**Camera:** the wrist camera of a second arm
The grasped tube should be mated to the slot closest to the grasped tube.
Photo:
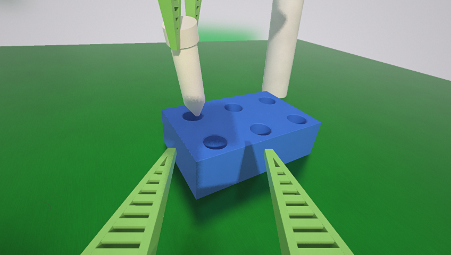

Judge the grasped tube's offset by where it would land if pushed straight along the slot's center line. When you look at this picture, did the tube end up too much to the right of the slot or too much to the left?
right
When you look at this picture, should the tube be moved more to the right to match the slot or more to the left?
left
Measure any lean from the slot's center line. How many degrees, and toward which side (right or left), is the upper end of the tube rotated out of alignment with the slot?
8° to the left
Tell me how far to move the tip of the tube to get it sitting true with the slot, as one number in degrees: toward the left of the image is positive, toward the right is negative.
8°
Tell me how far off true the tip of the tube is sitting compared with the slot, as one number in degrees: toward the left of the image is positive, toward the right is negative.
-8°
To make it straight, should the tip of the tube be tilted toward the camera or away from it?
The tip should be tilted 16° toward the camera.
